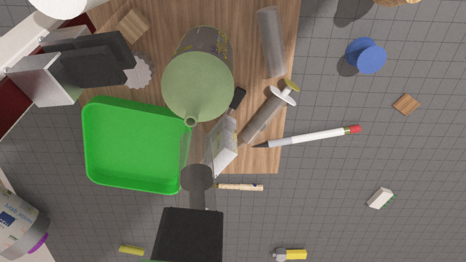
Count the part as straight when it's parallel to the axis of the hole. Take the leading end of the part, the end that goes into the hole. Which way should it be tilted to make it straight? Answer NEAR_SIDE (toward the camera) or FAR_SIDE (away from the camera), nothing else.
FAR_SIDE

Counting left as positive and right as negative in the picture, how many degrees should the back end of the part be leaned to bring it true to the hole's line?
9°

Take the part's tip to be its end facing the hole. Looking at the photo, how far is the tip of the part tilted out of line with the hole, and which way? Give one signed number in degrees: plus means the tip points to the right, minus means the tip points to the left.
-9°

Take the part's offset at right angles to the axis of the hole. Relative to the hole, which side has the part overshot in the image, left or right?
Right

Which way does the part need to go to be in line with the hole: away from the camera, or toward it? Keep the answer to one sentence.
It needs to go away from the camera.

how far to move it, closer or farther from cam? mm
farther, 2.6 mm
